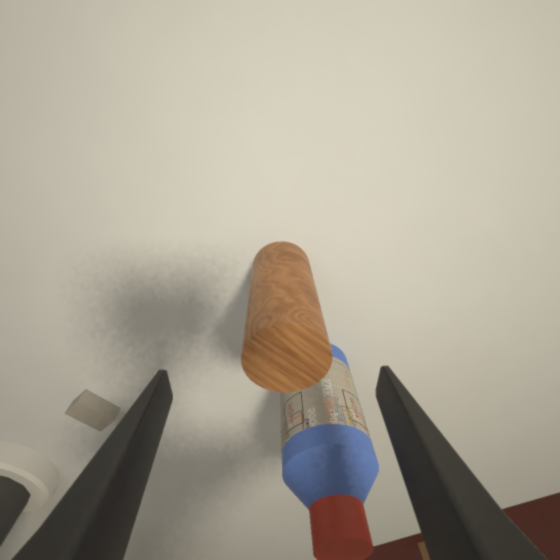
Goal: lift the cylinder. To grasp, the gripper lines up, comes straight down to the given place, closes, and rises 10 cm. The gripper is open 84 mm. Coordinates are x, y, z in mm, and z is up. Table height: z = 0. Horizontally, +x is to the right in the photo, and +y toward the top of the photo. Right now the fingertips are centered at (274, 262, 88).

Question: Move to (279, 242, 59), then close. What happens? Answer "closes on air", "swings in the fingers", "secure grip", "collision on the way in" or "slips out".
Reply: slips out

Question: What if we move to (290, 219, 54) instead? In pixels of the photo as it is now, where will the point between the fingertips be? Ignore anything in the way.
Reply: (301, 386)

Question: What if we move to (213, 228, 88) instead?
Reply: (139, 435)

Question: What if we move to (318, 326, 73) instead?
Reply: (398, 214)
